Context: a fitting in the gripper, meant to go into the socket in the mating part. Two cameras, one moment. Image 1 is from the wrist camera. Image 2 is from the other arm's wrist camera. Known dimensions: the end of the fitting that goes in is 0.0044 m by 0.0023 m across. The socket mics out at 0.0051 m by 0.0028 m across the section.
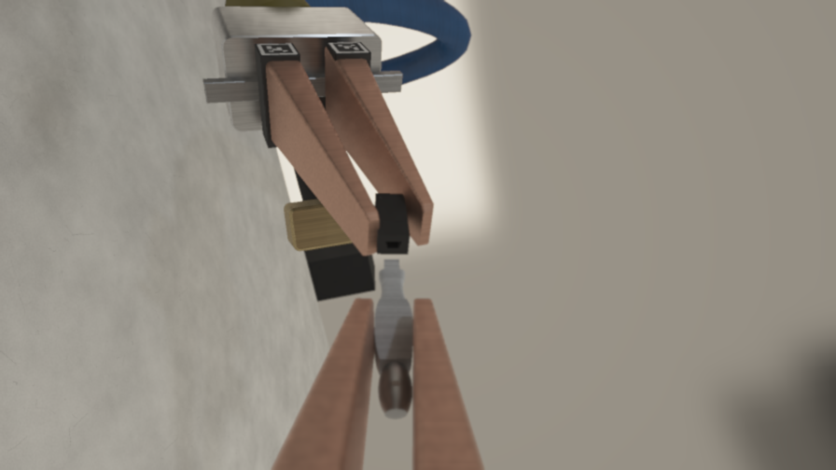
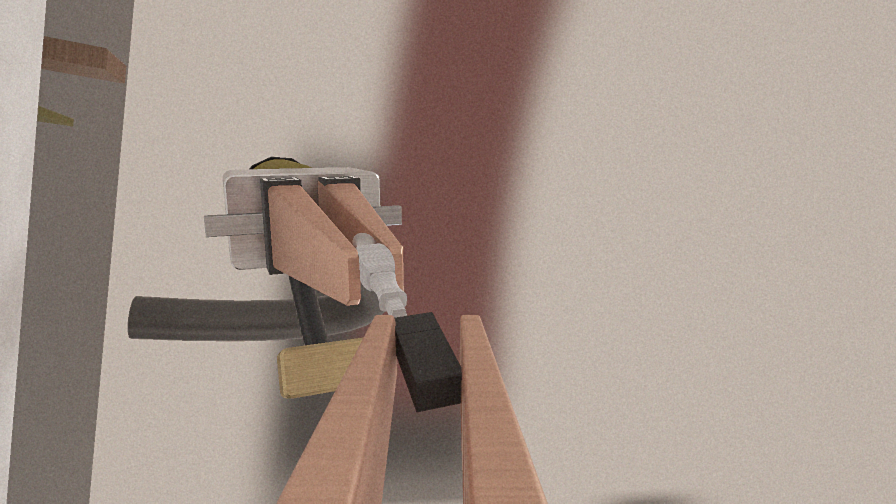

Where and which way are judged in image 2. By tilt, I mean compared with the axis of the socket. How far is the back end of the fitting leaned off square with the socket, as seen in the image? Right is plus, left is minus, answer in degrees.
-2.2°
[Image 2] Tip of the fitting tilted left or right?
Right
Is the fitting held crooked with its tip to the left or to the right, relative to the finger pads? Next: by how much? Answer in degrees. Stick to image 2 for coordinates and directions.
3.3° left
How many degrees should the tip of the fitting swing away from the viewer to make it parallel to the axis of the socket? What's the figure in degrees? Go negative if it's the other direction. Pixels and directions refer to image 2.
-0.8
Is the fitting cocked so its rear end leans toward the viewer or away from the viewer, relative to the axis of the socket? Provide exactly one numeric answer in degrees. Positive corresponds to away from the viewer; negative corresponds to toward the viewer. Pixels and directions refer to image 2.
-0.8
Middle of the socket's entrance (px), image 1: (393, 245)
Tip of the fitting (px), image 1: (391, 262)
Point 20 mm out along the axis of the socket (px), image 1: (397, 290)
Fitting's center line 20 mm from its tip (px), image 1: (392, 311)
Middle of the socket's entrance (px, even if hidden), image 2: (412, 328)
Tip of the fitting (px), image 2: (398, 313)
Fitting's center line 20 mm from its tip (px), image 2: (381, 277)
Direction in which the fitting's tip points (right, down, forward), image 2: [0.33, 0.40, -0.86]
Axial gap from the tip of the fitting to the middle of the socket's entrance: 9 mm
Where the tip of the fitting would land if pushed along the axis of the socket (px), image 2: (407, 333)
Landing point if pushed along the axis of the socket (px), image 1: (389, 242)
